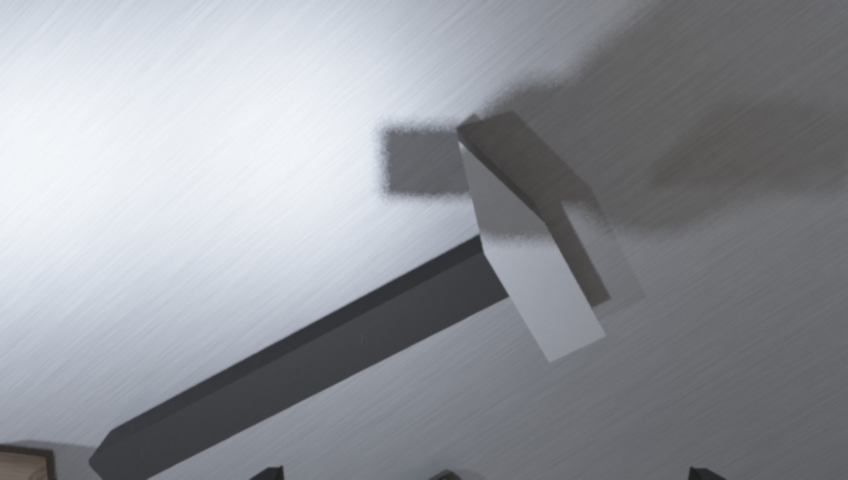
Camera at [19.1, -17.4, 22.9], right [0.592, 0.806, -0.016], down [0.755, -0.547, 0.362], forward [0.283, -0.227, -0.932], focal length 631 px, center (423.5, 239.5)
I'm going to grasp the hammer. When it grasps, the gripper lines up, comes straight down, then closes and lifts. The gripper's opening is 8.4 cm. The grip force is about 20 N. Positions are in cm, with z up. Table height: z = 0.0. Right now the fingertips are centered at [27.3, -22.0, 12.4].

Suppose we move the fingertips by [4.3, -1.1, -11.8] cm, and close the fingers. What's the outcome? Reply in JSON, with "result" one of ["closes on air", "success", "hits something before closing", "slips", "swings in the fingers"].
{"result": "hits something before closing"}

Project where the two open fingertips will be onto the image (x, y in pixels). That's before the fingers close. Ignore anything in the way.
[397, 351] and [604, 351]

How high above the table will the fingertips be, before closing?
0.6 cm

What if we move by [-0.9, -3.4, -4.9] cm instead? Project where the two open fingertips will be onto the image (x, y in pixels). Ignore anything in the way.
[212, 389] and [502, 389]

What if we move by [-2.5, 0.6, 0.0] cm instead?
[225, 377] and [656, 377]
